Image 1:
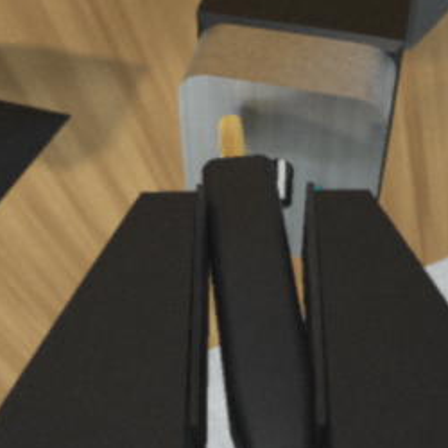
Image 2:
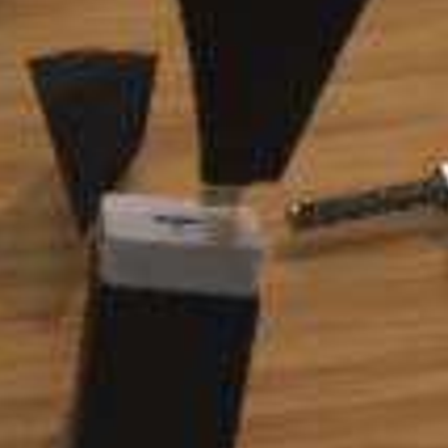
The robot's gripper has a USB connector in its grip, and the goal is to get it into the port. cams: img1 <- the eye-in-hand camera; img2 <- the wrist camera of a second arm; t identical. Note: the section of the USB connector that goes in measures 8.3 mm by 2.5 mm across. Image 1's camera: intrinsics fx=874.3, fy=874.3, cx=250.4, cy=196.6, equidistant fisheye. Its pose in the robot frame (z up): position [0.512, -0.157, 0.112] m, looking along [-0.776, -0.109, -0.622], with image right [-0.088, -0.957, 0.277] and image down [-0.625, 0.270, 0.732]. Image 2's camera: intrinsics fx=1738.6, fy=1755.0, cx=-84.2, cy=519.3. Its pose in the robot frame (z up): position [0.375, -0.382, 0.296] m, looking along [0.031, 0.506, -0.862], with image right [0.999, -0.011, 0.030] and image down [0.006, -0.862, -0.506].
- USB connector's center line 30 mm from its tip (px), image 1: [266, 379]
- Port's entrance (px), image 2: [176, 220]
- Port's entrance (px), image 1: [280, 184]
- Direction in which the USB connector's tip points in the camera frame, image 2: [-0.05, 0.64, 0.77]
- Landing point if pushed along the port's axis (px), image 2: [217, 213]
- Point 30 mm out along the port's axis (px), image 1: [218, 409]

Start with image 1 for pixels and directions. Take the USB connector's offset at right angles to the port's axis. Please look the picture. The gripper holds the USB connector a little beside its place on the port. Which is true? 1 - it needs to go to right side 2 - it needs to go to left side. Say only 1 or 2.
1

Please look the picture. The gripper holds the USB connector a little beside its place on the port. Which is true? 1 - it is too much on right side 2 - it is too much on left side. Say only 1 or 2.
2
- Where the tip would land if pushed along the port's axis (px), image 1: [234, 128]

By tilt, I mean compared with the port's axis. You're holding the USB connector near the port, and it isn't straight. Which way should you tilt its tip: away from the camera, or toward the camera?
toward

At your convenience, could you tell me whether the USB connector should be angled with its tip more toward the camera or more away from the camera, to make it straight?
Toward
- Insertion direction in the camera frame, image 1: [0.22, -0.74, 0.63]
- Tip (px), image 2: [219, 203]
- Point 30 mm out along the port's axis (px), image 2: [200, 58]
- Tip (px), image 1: [230, 140]

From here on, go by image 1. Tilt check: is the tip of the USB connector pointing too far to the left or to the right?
left

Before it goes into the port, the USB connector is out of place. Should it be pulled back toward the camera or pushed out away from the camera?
Pushed out

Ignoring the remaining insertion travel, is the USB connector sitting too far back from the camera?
No.
